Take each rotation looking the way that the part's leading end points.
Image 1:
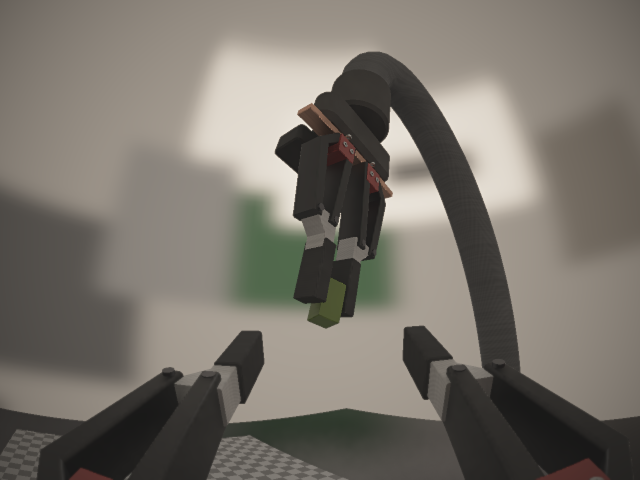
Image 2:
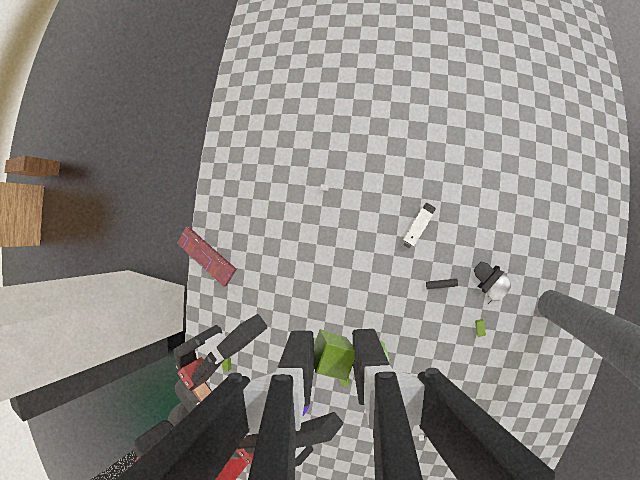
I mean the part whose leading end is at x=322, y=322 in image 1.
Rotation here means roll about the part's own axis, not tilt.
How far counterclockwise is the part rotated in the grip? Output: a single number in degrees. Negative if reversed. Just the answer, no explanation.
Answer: -21.1
